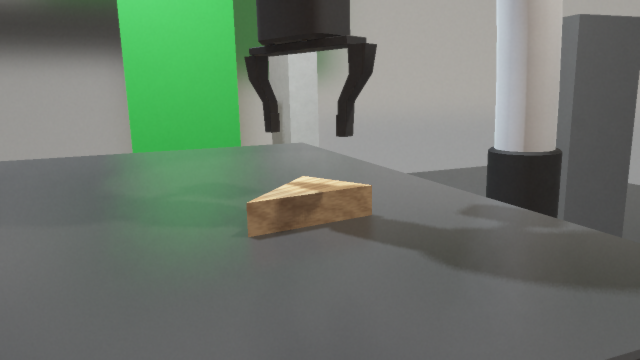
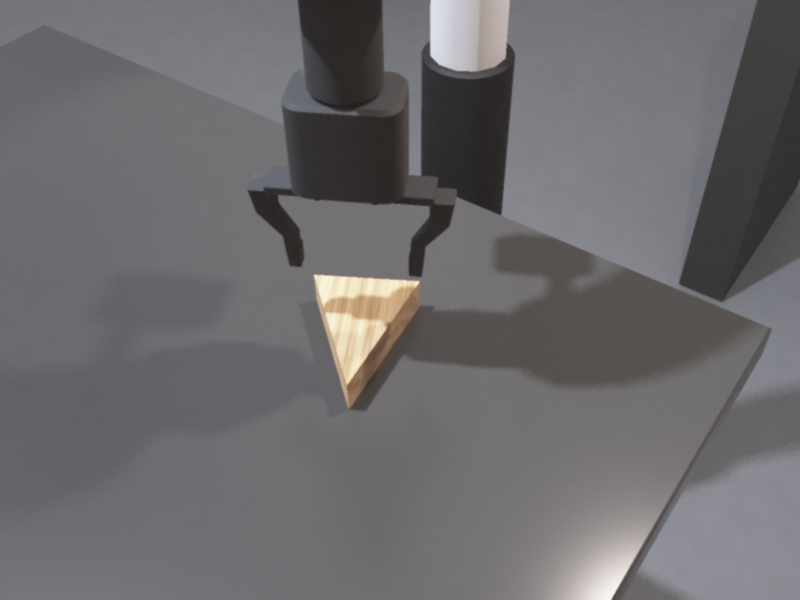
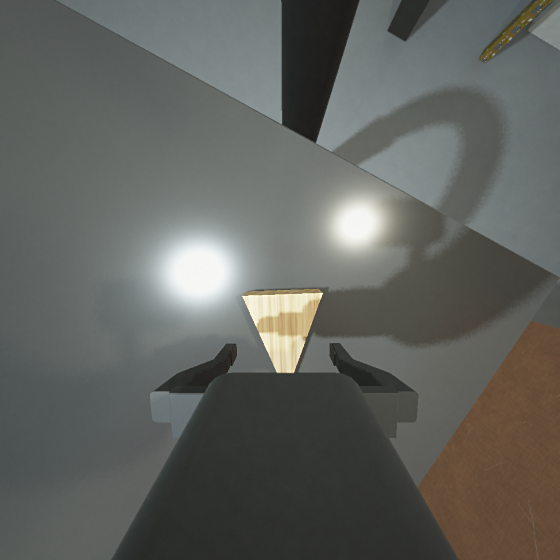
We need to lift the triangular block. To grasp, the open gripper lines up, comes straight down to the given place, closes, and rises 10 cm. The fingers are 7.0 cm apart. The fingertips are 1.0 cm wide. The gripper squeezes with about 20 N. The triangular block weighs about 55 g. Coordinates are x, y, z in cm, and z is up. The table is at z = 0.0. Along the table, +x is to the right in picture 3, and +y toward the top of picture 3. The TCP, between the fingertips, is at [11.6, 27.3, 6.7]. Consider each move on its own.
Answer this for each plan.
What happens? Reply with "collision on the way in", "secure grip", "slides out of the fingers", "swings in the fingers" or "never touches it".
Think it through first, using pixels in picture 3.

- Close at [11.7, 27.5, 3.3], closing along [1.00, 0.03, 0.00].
Open fingertips: [245, 332] and [322, 330]
Their height above the table: 3.3 cm
Way in: clear.
Between the pads: nothing. They close 0.8 cm short of it.
Answer: never touches it

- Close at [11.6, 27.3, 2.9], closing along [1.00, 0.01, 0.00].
Open fingertips: [245, 332] and [320, 332]
Their height above the table: 2.9 cm
Way in: clear.
Between the pads: nothing. They close 0.4 cm short of it.
Answer: never touches it

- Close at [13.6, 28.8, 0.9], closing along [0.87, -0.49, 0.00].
Open fingertips: [272, 294] and [332, 327]
Their height above the table: 0.9 cm
Way in: a finger hits the triangular block at [268, 301].
Answer: collision on the way in

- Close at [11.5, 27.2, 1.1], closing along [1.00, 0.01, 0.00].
Open fingertips: [247, 326] and [316, 326]
Their height above the table: 1.1 cm
Way in: clear.
The fingers overlap it by 1.4 cm from their tips.
Width at the pads: 5.0 cm
Once gripped, the pads press on it about 20° from head-on.
Weight: about 55 g
Center of mass: [283, 324], 0.3 cm horizontally from the middle of where it's gripped
The pads can hold that.
Answer: secure grip

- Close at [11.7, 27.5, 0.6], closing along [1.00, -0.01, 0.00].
Open fingertips: [250, 321] and [318, 322]
Their height above the table: 0.6 cm
Way in: clear.
The fingers overlap it by 1.8 cm from their tips.
Width at the pads: 5.3 cm
Once gripped, the pads press on it about 20° from head-on.
Weight: about 55 g
Center of mass: [283, 324], 0.0 cm horizontally from the middle of where it's gripped
The pads can hold that.
Answer: secure grip

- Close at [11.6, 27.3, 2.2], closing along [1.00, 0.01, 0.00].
Open fingertips: [246, 329] and [319, 328]
Their height above the table: 2.2 cm
Way in: clear.
The fingers overlap it by 0.3 cm from their tips.
Width at the pads: 5.2 cm
Once gripped, the pads press on it about 20° from head-on.
Weight: about 55 g
Center of mass: [283, 324], 0.2 cm horizontally from the middle of where it's gripped
The pads can hold that.
Answer: secure grip

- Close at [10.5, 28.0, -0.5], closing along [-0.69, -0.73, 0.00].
Open fingertips: [250, 337] and [294, 291]
Their height above the table: -0.5 cm
Way in: a finger hits the triangular block at [294, 293].
Answer: collision on the way in
